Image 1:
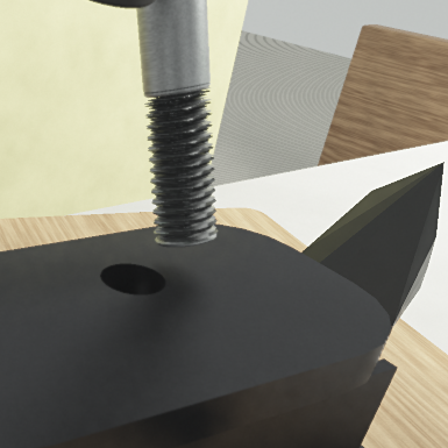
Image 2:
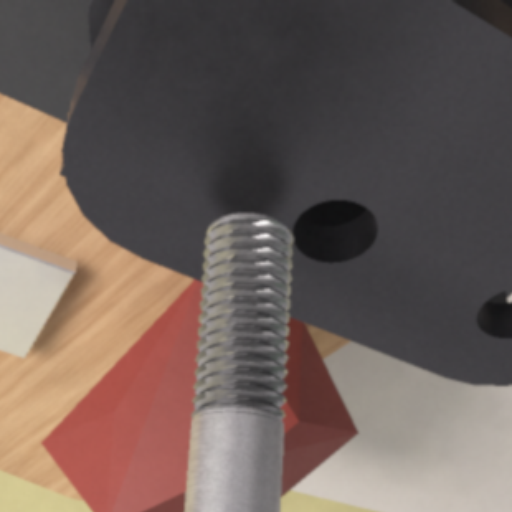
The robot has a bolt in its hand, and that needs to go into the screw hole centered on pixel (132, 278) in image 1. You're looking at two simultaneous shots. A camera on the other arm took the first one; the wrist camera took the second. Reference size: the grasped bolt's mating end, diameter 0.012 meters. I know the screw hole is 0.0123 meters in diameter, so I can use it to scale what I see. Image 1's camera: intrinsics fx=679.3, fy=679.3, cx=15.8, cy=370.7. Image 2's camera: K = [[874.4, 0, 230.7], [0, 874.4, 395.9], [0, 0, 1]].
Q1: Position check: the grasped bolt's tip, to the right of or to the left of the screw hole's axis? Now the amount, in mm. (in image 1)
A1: 8 mm right
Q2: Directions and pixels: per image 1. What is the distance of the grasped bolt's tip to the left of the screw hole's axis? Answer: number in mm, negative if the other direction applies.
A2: -8
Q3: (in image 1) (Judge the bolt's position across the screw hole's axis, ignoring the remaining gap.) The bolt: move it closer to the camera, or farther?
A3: Closer
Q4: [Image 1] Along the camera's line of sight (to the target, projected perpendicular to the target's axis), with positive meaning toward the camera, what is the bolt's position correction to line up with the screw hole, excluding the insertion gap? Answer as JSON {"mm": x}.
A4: {"mm": 10}
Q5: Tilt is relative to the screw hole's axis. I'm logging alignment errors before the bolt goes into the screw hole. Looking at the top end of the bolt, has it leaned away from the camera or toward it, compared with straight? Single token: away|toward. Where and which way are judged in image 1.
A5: away
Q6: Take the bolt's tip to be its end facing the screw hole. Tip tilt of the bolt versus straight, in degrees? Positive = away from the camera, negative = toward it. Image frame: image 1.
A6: -9°
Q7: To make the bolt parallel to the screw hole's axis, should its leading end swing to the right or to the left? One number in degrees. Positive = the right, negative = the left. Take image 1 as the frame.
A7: -15
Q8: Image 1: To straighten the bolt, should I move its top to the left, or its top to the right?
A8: Top to the right
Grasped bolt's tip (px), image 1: [185, 239]
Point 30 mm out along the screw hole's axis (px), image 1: [161, 113]
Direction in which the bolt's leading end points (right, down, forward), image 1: [0.16, 0.90, 0.40]
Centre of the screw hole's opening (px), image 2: [335, 232]
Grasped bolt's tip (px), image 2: [249, 233]
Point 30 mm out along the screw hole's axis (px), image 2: [349, 402]
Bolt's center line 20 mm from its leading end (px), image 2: [241, 371]
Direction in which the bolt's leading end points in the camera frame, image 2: [0.06, -0.94, 0.32]
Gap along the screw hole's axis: 5 mm
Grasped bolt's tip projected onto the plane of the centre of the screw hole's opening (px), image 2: [249, 209]
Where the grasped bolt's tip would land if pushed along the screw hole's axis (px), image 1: [180, 262]
